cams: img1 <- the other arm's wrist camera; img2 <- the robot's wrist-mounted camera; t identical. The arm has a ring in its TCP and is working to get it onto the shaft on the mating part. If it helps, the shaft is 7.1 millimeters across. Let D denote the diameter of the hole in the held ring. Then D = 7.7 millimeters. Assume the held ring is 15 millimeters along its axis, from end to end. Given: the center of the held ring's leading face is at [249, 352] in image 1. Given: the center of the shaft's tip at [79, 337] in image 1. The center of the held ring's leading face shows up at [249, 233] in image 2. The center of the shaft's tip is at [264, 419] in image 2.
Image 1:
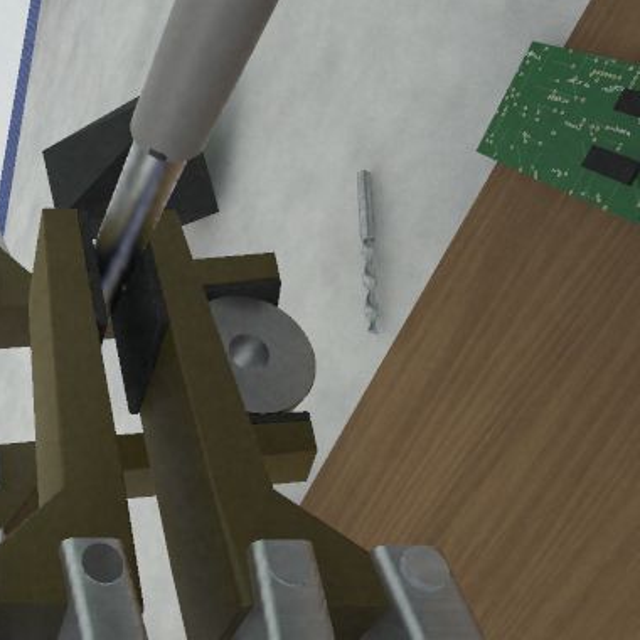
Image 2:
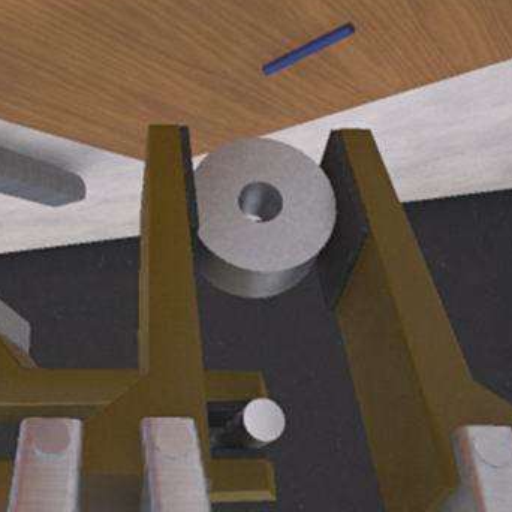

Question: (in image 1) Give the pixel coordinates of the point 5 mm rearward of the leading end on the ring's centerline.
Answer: [240, 363]
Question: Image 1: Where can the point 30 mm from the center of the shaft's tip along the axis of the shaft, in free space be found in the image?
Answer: [56, 391]
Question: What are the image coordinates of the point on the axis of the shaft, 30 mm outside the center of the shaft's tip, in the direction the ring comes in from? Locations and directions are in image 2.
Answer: [309, 386]
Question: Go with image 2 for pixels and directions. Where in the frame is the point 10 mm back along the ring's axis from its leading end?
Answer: [256, 212]
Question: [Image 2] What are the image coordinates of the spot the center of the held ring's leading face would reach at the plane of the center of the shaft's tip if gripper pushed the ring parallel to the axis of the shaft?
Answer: [245, 241]
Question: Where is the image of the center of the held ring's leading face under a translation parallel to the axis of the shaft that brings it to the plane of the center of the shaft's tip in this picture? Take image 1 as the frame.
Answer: [256, 343]
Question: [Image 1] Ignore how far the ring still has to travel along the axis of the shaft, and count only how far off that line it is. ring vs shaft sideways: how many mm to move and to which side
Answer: 33.2 mm, left
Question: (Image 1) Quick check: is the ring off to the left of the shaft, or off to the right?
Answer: It's off to the right.
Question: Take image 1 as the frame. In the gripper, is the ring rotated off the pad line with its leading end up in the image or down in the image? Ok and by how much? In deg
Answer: 4 degrees up
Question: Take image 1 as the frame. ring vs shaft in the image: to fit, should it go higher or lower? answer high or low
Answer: high
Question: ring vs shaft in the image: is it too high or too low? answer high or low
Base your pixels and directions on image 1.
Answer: low
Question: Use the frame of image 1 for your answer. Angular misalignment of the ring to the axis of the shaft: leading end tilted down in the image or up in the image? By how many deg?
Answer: 4 degrees up
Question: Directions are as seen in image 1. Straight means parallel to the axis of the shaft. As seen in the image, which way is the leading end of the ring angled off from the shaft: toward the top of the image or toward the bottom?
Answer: top
